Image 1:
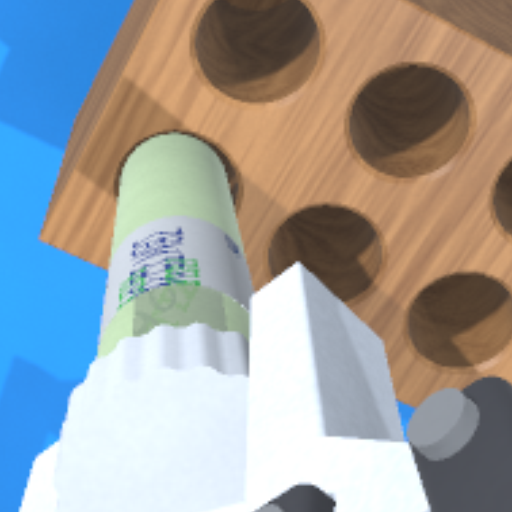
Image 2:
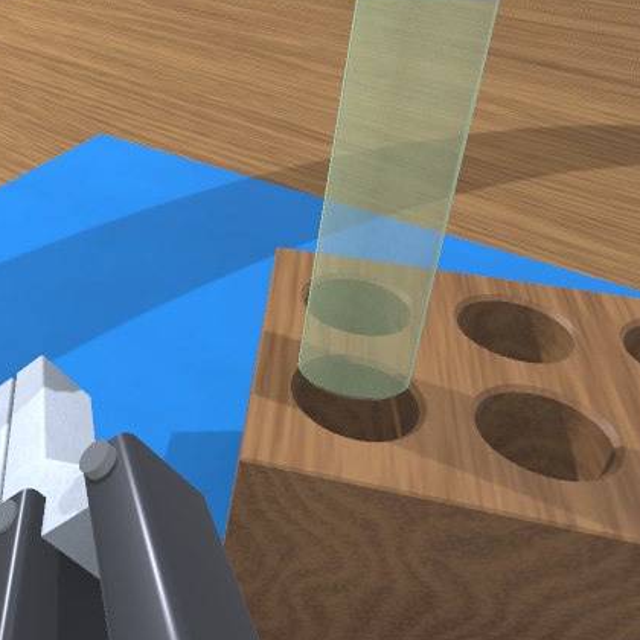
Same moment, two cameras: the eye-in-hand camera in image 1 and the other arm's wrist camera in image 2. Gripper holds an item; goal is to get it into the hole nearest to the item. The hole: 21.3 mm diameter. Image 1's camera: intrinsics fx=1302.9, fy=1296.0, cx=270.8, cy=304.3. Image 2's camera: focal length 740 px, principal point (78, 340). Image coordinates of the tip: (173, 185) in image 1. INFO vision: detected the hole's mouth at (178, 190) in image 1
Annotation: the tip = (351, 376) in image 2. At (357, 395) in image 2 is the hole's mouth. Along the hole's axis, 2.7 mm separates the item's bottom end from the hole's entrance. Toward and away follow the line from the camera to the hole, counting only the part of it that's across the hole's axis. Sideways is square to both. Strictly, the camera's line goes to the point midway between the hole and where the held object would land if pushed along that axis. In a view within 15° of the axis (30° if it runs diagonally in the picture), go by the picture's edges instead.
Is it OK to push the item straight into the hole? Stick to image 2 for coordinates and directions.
No. Swing the item's rear end 4° right and 12° towards the camera, pivoting on its tip. Move the item 1.9 mm right and 1.4 mm towards the camera. Then guide it straight in.
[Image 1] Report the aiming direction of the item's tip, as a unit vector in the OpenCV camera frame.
[-0.08, -0.30, 0.95]
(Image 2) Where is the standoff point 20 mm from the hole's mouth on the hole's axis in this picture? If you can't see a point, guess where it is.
(385, 303)
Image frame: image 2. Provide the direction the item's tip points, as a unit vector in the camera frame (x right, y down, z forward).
[-0.02, 0.91, 0.42]
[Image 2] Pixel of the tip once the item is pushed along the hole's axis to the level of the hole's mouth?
(348, 387)
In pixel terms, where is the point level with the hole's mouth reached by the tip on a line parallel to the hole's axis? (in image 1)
(174, 178)
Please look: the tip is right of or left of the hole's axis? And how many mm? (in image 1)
left, 0.9 mm
